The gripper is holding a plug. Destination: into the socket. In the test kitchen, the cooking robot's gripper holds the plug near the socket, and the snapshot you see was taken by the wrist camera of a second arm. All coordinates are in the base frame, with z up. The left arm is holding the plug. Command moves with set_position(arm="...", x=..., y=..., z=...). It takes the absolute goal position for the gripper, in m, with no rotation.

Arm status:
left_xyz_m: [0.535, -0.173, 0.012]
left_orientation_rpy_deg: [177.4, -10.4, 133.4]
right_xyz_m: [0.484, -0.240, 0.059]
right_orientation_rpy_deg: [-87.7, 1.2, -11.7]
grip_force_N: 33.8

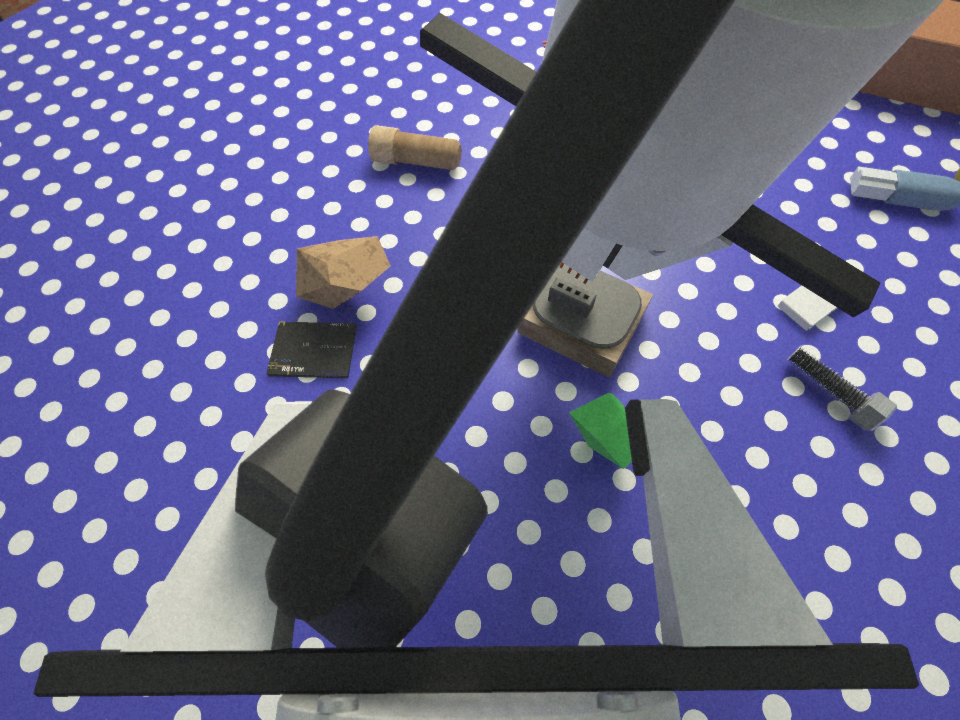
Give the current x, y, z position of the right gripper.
[0.484, -0.240, 0.059]

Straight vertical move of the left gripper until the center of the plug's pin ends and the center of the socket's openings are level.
set_position(arm="left", x=0.535, y=-0.173, z=0.008)
